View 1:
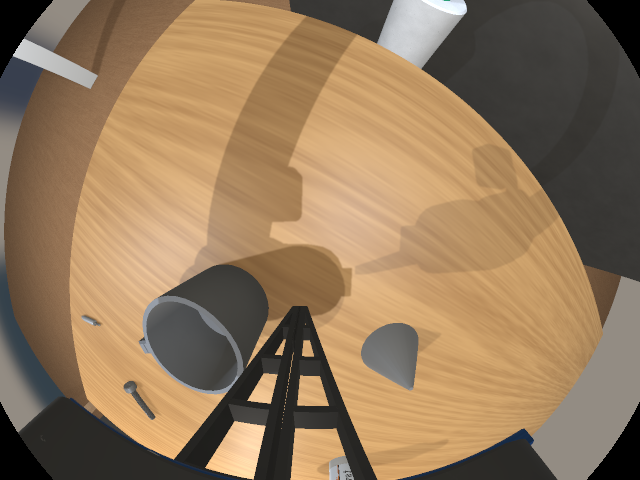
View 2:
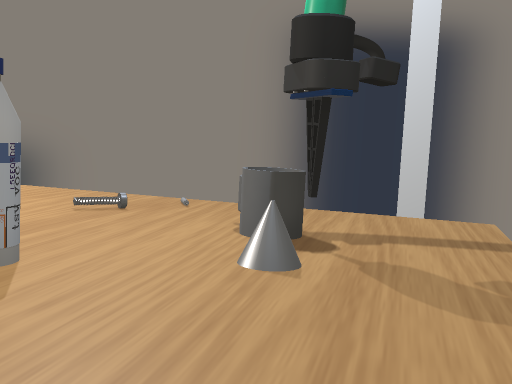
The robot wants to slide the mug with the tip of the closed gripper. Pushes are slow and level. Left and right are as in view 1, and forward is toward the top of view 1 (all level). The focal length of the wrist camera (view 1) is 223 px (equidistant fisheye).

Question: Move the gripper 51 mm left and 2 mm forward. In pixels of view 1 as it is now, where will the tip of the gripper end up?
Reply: (221, 304)

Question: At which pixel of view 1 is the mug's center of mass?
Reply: (208, 321)

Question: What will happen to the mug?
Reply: It slides, and turns counterclockwise by about 15° (seen from above).

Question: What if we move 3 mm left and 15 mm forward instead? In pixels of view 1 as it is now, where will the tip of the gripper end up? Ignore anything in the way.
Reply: (294, 288)

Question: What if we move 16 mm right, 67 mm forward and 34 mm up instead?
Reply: (332, 191)

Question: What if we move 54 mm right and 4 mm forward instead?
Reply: (387, 302)

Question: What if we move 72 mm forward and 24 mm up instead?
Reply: (293, 183)

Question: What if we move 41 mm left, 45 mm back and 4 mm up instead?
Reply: (243, 367)

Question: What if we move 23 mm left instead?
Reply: (263, 310)

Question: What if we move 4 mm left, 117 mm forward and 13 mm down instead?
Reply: (294, 121)
